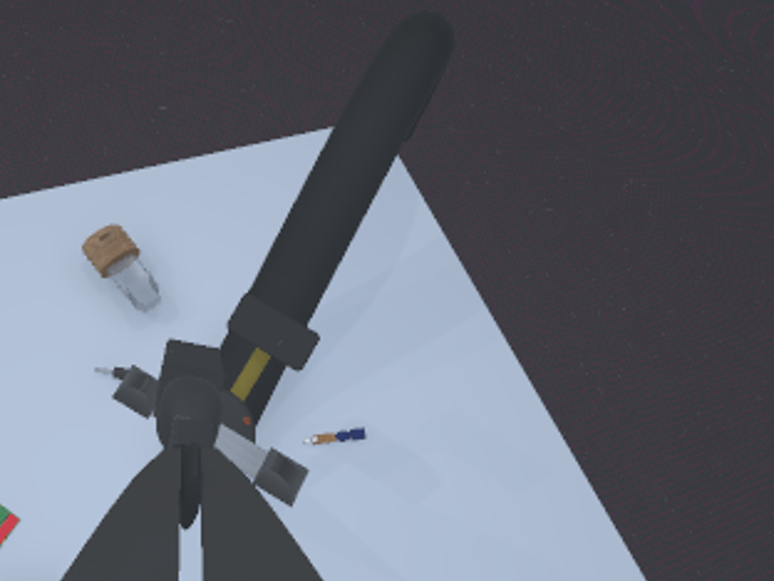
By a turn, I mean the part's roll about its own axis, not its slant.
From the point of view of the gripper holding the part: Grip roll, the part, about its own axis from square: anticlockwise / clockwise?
clockwise
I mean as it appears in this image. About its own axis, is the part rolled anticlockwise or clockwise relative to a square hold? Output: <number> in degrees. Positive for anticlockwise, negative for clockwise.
-11
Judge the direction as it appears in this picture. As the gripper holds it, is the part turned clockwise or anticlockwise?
clockwise
